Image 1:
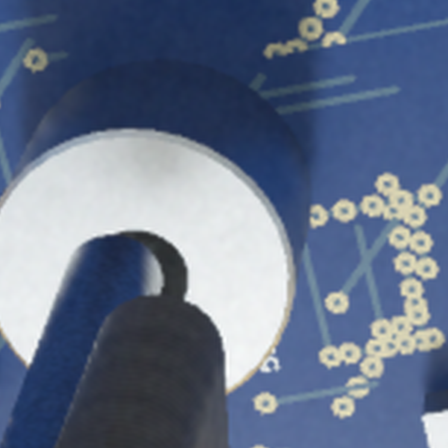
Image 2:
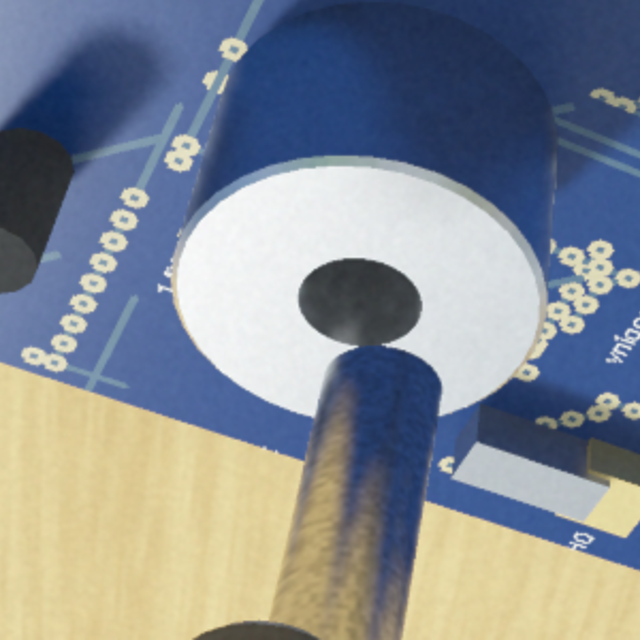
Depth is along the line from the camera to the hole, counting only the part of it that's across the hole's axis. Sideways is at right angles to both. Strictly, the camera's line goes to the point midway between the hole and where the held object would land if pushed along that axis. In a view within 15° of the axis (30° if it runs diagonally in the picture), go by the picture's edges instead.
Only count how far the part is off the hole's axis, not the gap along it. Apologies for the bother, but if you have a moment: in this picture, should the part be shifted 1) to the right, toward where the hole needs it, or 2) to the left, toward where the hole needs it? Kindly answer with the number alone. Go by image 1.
1
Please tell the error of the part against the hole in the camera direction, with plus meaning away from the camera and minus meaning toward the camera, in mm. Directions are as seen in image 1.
-3.7 mm
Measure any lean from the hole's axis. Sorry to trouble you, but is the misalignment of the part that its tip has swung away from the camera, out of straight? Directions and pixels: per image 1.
No
